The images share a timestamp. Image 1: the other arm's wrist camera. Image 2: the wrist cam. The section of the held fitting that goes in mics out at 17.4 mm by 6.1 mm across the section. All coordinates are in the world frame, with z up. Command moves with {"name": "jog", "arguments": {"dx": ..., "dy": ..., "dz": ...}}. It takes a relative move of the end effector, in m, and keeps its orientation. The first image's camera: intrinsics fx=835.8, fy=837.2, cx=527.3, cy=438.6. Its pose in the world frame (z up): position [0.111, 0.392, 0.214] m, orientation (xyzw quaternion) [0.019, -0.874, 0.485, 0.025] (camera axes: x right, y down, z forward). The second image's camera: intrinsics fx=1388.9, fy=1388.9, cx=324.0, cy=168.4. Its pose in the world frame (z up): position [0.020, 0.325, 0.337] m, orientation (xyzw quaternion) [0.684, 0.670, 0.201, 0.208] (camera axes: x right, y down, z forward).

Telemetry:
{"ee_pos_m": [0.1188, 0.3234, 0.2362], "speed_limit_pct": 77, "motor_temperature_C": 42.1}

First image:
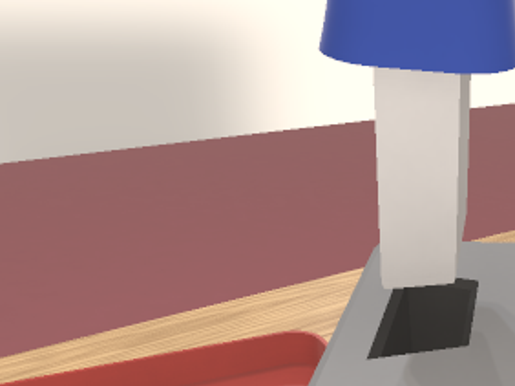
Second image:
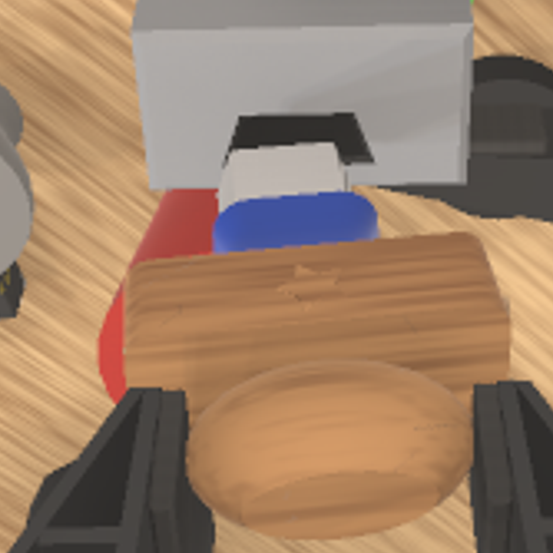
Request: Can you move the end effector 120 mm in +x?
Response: {"name": "jog", "arguments": {"dx": 0.1200, "dy": 0.0000, "dz": 0.0000}}
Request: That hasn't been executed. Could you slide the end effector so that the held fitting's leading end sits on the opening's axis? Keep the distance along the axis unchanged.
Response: {"name": "jog", "arguments": {"dx": 0.0000, "dy": 0.0019, "dz": 0.0000}}
